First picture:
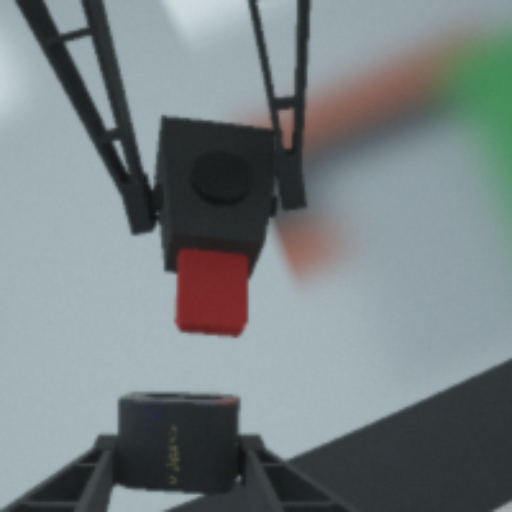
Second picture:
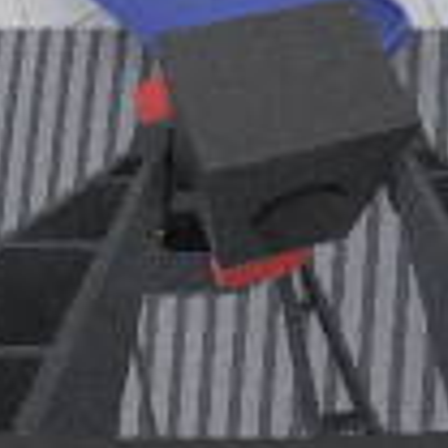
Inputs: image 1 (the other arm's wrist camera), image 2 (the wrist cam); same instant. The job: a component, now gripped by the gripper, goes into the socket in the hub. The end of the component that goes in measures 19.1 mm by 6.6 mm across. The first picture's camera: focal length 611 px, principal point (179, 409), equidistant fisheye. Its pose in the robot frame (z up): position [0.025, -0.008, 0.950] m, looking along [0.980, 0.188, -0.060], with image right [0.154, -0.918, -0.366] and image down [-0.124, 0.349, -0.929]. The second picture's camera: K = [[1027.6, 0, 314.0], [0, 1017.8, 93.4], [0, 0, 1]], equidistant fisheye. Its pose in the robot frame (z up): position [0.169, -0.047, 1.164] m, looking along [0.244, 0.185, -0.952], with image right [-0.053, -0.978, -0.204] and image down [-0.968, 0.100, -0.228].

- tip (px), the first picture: (210, 330)
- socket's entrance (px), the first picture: (184, 396)
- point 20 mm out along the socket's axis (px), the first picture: (185, 326)
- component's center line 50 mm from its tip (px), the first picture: (214, 182)
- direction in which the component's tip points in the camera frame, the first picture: [-0.05, 0.95, -0.31]
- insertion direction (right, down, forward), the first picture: [-0.02, 0.99, 0.13]
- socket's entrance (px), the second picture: (208, 231)
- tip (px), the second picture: (257, 268)
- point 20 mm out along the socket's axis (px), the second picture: (217, 220)
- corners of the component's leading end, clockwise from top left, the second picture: (215, 267), (290, 247), (299, 270), (224, 290)
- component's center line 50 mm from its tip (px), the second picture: (278, 122)
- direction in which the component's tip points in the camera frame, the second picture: [-0.11, 0.64, 0.76]
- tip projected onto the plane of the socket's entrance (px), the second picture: (246, 275)
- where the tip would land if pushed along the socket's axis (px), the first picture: (209, 402)
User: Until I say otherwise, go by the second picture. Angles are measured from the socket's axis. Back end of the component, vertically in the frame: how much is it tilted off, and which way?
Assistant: 25°, up
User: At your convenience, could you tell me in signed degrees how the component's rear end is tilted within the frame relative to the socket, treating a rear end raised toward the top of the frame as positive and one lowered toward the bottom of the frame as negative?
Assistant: +25°
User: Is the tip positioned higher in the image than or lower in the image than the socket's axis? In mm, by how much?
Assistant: lower, 9.8 mm
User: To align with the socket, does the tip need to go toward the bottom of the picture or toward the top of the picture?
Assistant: up
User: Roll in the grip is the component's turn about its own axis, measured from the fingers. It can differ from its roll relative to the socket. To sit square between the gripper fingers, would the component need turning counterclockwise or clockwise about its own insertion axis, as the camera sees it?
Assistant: Clockwise
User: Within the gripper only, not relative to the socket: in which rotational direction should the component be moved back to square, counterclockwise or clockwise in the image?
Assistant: Clockwise
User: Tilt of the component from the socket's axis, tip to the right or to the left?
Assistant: right
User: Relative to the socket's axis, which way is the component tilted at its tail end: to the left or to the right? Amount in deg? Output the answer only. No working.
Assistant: left, 4°
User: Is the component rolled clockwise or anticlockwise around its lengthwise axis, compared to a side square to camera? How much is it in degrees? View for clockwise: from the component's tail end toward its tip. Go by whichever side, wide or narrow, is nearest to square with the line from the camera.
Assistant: anticlockwise, 26°
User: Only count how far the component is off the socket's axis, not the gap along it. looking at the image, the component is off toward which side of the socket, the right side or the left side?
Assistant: the right side
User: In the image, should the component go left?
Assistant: Yes
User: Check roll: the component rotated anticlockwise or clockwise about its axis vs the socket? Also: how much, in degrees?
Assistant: anticlockwise, 15°
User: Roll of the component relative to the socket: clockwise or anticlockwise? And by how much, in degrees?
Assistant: anticlockwise, 15°
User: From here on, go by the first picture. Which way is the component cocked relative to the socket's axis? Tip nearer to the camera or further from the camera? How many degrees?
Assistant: nearer, 25°
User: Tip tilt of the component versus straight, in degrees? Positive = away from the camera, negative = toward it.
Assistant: -25°
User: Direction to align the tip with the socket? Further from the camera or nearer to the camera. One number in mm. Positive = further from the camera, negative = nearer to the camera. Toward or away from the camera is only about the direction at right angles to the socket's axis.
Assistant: 11.2
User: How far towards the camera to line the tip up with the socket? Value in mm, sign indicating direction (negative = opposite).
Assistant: -11.2
